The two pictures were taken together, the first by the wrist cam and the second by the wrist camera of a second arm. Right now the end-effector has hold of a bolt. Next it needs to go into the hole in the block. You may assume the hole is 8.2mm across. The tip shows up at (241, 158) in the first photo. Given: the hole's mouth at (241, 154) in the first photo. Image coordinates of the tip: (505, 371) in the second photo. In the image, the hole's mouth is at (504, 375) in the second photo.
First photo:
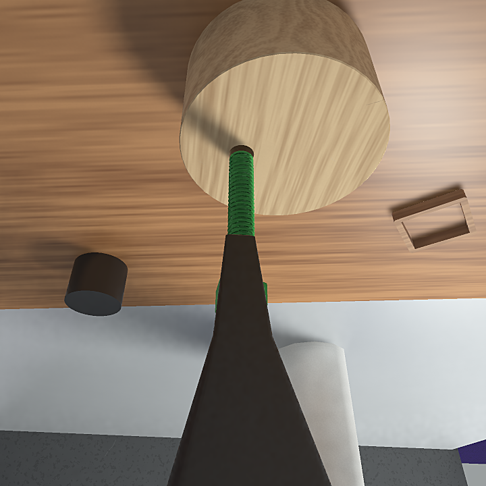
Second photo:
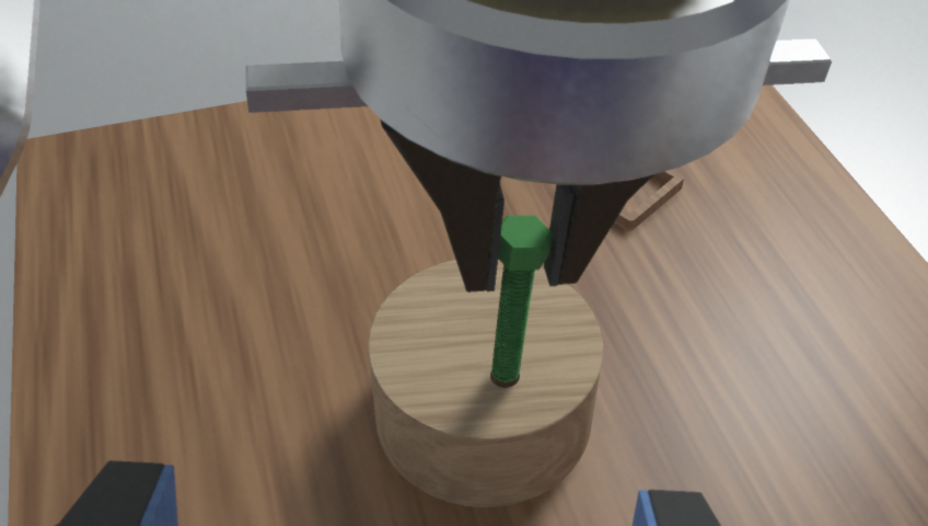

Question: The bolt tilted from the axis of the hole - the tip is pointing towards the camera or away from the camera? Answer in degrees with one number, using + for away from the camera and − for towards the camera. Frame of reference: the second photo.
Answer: -1
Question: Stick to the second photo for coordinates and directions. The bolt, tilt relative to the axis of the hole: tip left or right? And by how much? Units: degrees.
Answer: 3° left
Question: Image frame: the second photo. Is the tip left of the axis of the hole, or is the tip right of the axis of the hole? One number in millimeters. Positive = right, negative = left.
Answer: 0.1
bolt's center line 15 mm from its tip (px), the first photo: (241, 194)
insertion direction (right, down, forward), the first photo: [-0.01, -0.81, 0.58]
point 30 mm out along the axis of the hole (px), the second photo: (508, 303)
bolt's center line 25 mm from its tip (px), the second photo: (513, 311)
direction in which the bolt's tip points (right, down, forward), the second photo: [-0.06, 0.70, 0.71]
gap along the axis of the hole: 1.8 mm
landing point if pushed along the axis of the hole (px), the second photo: (505, 375)
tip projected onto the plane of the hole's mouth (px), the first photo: (241, 154)
